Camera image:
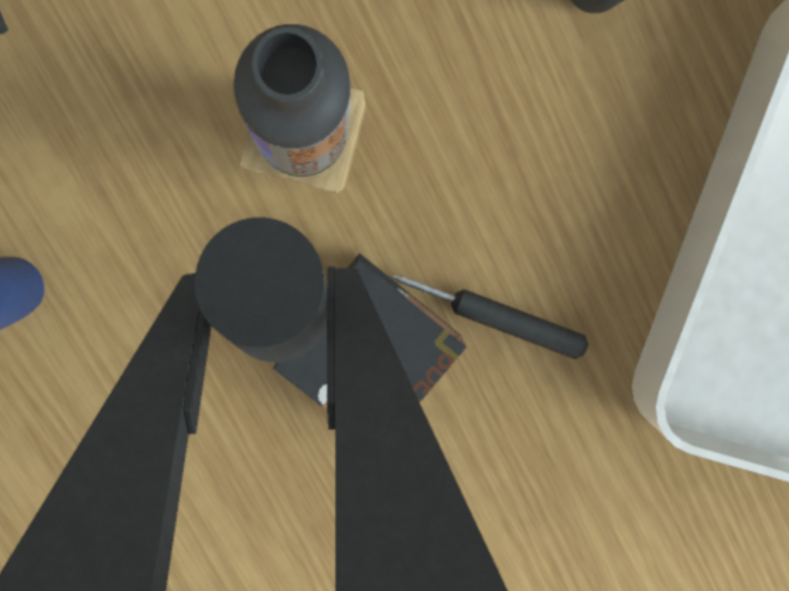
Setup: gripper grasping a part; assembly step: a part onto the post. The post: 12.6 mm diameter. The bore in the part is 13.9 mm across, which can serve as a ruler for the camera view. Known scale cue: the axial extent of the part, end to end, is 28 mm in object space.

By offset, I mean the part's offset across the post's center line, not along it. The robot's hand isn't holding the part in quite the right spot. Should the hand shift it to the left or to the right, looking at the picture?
It should shift it to the right.
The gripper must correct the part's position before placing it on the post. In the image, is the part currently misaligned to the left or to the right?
To the left
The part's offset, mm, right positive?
-2 mm
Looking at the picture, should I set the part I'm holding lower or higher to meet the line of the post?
higher
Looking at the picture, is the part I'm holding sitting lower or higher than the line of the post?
lower
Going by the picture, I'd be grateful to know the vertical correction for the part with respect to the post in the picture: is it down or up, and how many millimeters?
Up, 42 mm
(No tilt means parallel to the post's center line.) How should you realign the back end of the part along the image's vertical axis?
Tilt it down
